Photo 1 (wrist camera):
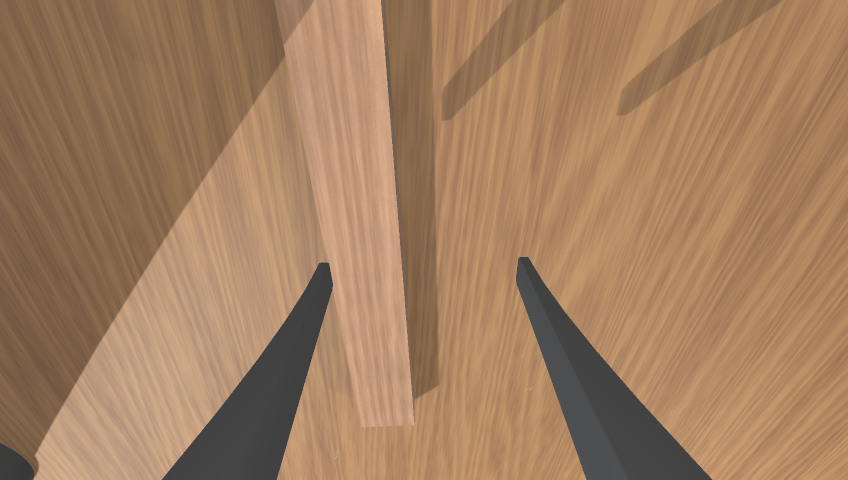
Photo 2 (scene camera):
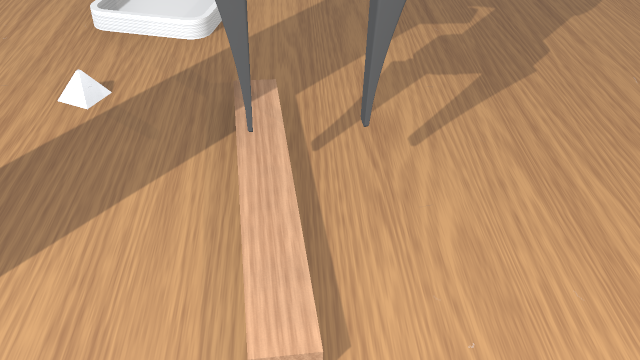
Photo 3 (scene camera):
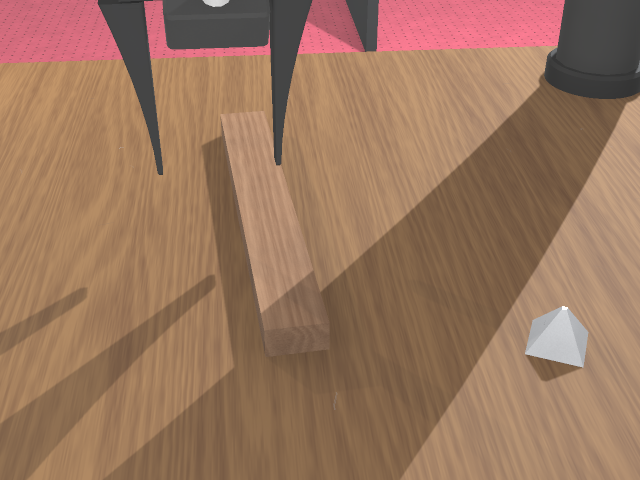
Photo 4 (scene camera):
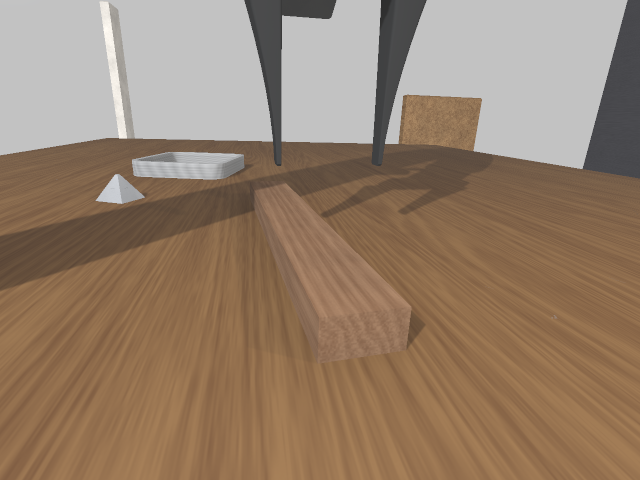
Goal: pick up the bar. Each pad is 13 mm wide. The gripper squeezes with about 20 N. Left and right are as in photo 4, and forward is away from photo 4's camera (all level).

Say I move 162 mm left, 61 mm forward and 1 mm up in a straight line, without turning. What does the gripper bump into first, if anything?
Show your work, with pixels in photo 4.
Path of the gripper's tip: (328, 165) to (143, 149)
Height above the table: 52 mm to 52 mm
Nothing is in the way.
Answer: Nothing
